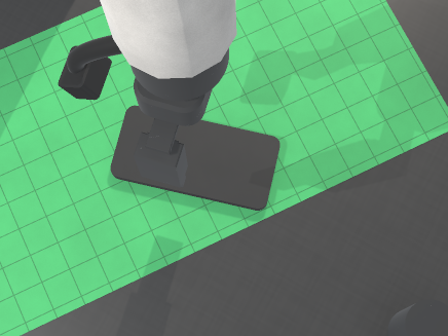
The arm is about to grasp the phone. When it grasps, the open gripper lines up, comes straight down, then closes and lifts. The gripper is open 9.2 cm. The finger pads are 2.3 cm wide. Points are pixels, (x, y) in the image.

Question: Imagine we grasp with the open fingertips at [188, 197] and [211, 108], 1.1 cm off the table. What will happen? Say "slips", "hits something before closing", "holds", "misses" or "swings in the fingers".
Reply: misses
